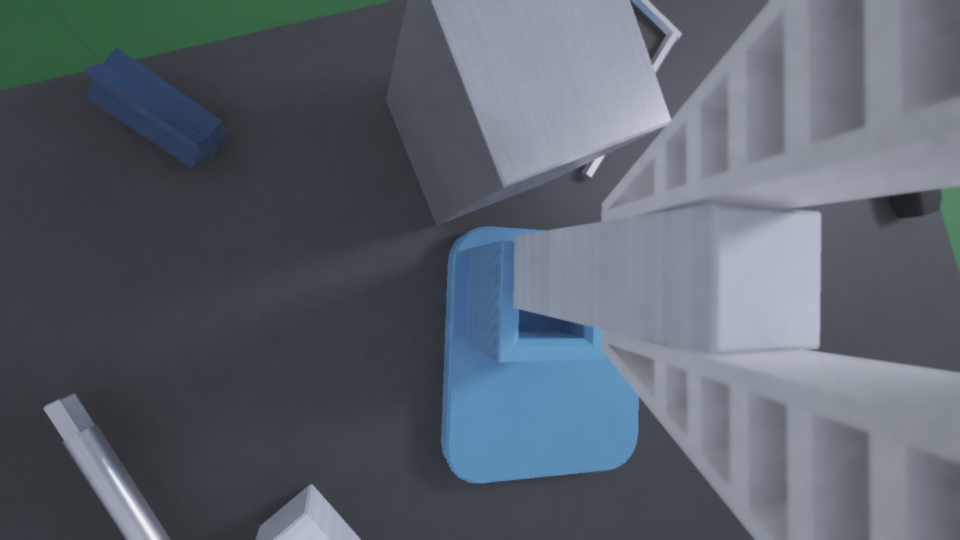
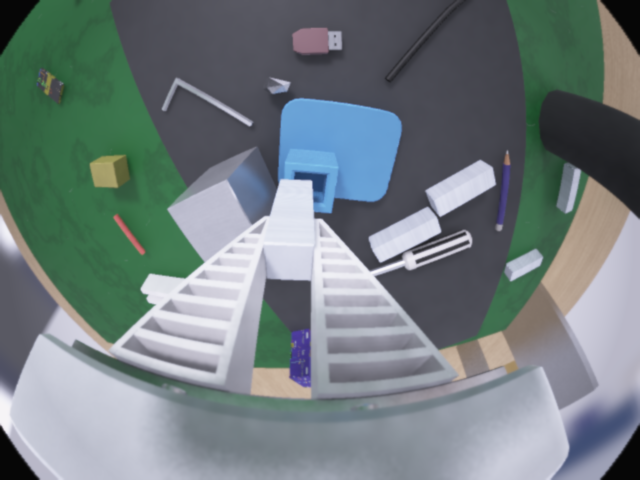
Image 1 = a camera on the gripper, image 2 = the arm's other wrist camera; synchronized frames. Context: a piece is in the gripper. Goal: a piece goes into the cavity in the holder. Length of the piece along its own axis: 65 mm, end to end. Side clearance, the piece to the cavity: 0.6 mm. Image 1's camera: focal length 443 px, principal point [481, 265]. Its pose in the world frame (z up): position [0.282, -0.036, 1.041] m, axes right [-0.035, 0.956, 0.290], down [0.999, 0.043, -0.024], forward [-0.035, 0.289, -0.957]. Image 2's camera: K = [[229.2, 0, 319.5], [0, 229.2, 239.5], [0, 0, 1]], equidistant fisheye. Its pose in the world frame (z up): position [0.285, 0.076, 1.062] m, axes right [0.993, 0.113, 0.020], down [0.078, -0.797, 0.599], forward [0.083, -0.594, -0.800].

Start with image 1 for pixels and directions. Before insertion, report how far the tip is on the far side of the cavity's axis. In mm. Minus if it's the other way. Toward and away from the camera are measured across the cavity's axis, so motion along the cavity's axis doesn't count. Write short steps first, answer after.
Image 1: tip at [545, 272], cavity at [556, 302]
Image 2: tip at [295, 193], cavity at [309, 189]
Let g be the gap along the axis, d the offset away from image 1's camera, and s the offset downward in image 1
s ≈ -8.0 mm
In image 1 it looks -3.7 mm out along the axis: 0.45 g + 0.89 d + 0.07 s = -3.7
In image 2 it looks 3.3 mm out along the axis: 0.41 g - 0.91 d + 0.06 s = 3.3
Solving: g = 0.7 mm, d = -3.9 mm
=> -3.9
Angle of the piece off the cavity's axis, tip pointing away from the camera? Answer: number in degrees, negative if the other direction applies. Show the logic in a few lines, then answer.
If it were straight, the piece would be seen about 25° from end-on
It's seen about 26° from end-on
Its rear end leans 26 - 25 = 1° farther from the camera, so its tip points closer to the camera
=> -1
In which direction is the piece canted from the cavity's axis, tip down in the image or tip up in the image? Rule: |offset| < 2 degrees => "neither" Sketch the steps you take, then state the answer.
Tip at [545, 272]
50 mm back along its center line: [685, 277]
If it were straight, that would be at [679, 268]
The difference has a component of 7.7 px down in the image
At about 6.23 px/mm, that's 7.7 / 6.23 = 1.2 mm
Its rear end leans asin(1.2 / 50) = 1° that way, so its tip points up in the image
=> neither
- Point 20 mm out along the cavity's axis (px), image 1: [595, 307]
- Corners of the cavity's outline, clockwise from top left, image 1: [523, 264], [589, 267], [587, 339], [520, 339]
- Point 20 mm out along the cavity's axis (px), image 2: [308, 204]
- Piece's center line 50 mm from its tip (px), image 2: [290, 240]
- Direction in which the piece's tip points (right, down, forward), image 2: [-0.05, -0.58, 0.81]
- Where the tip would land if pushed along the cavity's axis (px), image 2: [295, 193]
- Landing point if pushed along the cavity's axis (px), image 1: [544, 272]
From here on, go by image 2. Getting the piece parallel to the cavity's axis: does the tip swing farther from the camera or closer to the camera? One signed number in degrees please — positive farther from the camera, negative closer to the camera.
-1
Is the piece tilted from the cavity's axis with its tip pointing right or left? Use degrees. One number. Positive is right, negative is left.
-1
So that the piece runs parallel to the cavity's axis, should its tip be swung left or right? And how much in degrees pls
Right, 1 degree
